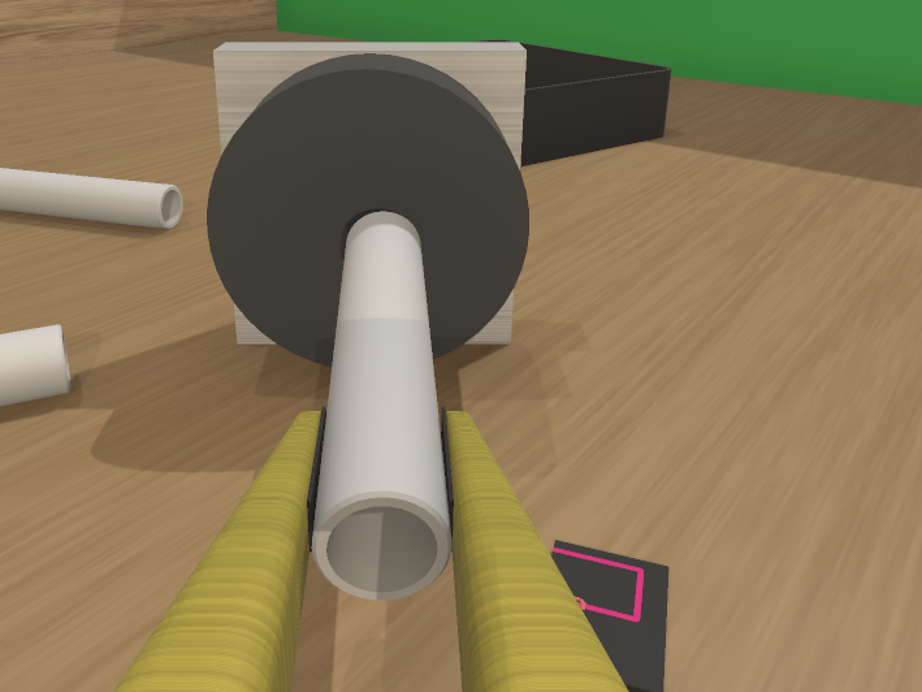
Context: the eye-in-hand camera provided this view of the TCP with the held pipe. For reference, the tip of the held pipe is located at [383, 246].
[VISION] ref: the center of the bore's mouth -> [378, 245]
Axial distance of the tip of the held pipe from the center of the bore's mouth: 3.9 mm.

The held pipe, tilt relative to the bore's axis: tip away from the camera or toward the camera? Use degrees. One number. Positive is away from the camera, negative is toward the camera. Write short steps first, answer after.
If it were straight, the held pipe would be seen about 22° from end-on
It's seen about 23° from end-on
Its back end leans 23 - 22 = 1° away from the camera, so its tip points toward the camera
=> -1
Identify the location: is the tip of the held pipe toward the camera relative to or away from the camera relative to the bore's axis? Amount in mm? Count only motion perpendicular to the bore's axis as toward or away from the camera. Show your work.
Tip at [383, 246], bore at [378, 245]
Gap along the axis ≈ 3.9 mm
Pushed straight in, it lands at [383, 241]
Its miss has a component of 5.1 px toward the camera
Scale that way ≈ 3.35 px/mm
Offset = 5.1 / 3.35 = 1.5 mm
=> 1.5 mm toward
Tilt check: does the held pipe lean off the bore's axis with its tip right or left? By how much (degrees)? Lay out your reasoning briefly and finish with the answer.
Tip at [383, 246]
50 mm back along its center line: [383, 339]
If it were straight, that would be at [378, 333]
The difference has a component of 5.1 px right
At about 4.68 px/mm, that's 5.1 / 4.68 = 1.1 mm
Its back end leans asin(1.1 / 50) = 1° that way, so its tip points left
=> 1° left
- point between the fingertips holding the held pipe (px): [384, 429]
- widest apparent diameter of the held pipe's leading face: 74 px
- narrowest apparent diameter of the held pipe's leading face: 68 px
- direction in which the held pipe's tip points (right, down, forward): [-0.02, -0.38, 0.93]
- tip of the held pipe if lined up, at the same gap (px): [377, 251]
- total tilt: 2°
